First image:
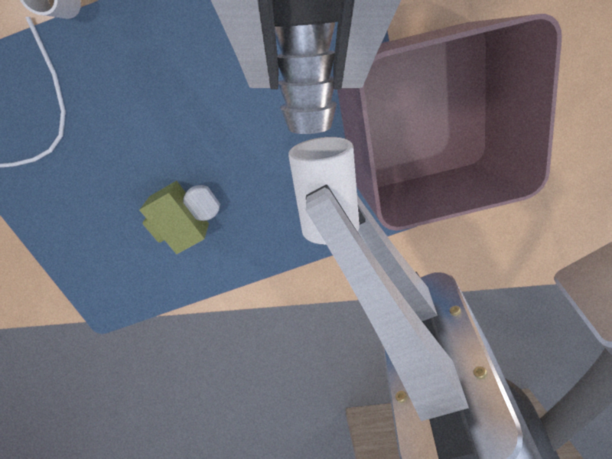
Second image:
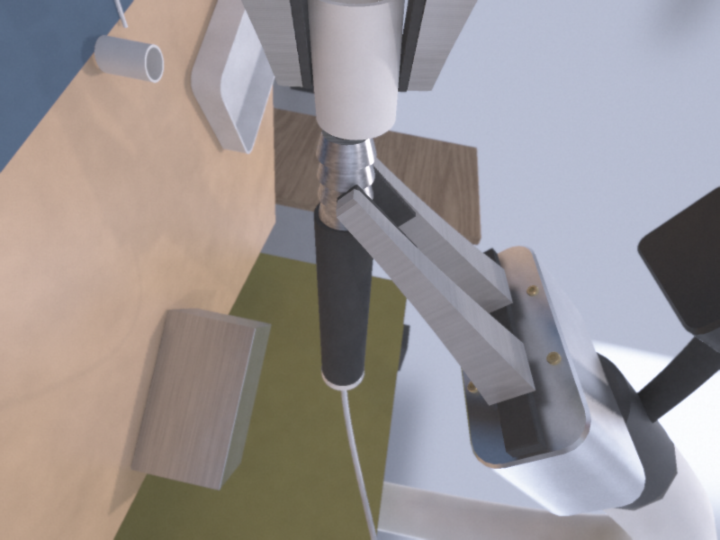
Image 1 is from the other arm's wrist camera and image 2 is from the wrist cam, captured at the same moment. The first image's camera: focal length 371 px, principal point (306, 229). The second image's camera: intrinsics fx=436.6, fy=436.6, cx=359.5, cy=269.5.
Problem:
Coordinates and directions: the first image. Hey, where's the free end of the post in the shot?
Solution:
(309, 127)

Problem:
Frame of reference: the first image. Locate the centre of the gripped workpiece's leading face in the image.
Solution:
(320, 148)

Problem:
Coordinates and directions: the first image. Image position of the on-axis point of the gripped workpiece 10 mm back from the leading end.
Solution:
(324, 177)

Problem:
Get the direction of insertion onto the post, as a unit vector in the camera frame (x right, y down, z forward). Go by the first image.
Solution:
[-0.06, -0.86, -0.51]

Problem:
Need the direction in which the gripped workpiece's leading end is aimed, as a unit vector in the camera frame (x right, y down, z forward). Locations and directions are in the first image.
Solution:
[-0.14, -0.84, -0.53]

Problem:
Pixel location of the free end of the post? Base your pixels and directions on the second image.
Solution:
(346, 131)

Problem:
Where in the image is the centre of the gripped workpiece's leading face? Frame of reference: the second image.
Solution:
(356, 117)

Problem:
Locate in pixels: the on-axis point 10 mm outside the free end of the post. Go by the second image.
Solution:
(347, 96)

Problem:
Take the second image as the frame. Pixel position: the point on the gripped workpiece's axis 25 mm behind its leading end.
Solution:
(356, 13)

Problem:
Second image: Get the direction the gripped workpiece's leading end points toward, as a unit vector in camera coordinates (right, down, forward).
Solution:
[-0.01, 0.62, 0.78]

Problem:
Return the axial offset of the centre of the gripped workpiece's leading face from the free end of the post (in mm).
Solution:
6.1 mm

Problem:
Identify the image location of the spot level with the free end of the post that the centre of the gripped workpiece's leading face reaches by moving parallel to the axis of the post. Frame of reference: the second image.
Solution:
(355, 138)

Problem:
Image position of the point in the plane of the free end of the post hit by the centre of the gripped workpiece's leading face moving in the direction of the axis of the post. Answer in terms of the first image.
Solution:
(319, 129)

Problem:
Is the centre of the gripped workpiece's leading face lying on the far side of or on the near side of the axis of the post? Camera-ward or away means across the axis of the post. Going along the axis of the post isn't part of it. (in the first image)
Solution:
near side

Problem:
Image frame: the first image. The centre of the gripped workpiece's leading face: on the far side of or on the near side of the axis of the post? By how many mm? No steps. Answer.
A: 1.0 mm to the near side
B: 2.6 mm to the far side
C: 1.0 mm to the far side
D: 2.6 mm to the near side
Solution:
D

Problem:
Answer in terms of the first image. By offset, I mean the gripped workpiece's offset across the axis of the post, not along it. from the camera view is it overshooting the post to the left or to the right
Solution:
to the right

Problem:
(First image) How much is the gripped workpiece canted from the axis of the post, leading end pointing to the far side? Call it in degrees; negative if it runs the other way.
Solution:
-1

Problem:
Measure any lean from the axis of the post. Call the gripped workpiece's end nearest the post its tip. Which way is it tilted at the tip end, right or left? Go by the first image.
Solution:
left

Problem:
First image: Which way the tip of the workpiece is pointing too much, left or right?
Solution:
It points too much to the left.

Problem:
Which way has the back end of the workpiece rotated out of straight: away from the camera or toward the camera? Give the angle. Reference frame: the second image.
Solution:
Toward the camera, 4°

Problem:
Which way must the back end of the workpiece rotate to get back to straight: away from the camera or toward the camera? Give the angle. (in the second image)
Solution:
Away from the camera, 4°

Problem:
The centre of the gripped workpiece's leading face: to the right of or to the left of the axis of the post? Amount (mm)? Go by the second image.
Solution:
right, 2.4 mm

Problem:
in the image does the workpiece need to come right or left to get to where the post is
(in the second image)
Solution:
left
